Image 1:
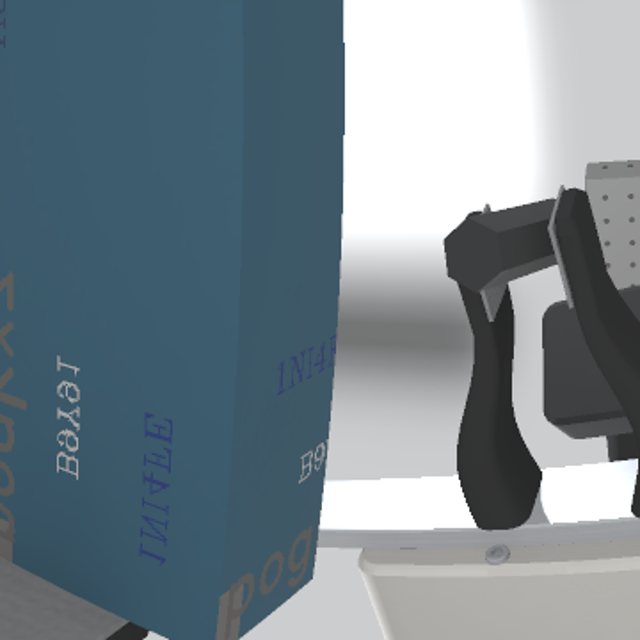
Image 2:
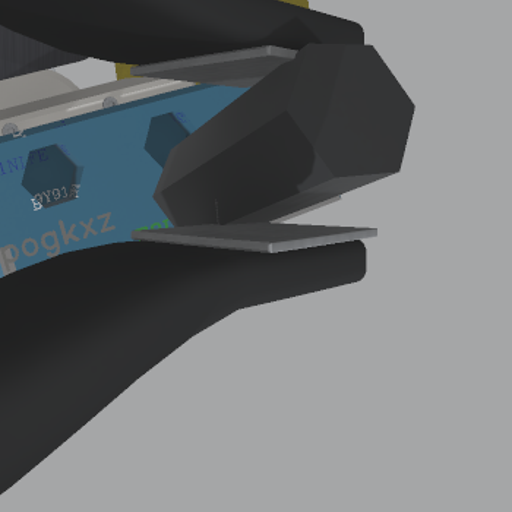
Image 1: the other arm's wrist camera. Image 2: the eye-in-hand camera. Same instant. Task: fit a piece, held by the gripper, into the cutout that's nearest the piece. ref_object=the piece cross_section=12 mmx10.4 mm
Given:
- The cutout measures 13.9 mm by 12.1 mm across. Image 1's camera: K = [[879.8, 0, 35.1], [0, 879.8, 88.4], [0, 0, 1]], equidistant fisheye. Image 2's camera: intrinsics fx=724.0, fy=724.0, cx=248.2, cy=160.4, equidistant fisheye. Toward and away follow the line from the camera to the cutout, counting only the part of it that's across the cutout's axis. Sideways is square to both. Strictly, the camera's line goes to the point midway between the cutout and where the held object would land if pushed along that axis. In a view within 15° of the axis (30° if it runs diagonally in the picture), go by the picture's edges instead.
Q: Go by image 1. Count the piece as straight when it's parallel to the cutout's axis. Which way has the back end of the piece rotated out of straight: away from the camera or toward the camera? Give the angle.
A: Toward the camera, 12°
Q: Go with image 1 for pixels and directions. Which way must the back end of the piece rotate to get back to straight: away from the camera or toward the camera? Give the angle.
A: Away from the camera, 12°
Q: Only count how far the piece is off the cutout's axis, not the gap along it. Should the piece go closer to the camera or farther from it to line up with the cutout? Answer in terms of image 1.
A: Closer
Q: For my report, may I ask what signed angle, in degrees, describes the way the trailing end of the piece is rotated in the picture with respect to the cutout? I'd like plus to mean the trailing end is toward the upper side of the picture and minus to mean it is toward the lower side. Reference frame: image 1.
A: -7°
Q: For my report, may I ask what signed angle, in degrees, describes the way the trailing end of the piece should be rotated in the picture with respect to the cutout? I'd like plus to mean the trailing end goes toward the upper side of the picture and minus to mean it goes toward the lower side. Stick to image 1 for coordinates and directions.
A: +7°
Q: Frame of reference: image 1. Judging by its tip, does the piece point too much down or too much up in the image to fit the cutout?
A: up
